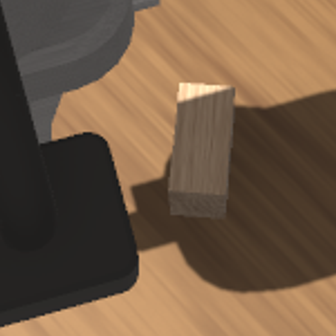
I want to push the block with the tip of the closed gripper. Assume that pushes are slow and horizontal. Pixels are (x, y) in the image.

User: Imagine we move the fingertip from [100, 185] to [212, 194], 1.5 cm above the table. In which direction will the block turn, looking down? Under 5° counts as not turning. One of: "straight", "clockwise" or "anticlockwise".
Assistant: anticlockwise
